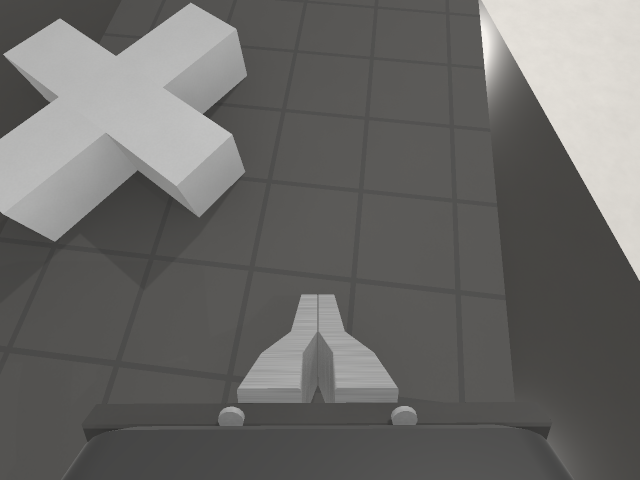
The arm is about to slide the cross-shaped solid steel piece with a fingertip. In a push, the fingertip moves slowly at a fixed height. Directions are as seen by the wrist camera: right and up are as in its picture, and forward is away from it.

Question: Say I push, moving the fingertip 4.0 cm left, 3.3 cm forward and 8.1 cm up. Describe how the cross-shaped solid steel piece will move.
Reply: It slides, and turns counterclockwise by about 20° (seen from above).

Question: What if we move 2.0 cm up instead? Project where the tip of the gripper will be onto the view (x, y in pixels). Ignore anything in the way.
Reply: (317, 259)

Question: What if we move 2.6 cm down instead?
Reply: (317, 395)

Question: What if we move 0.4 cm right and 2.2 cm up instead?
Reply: (330, 254)
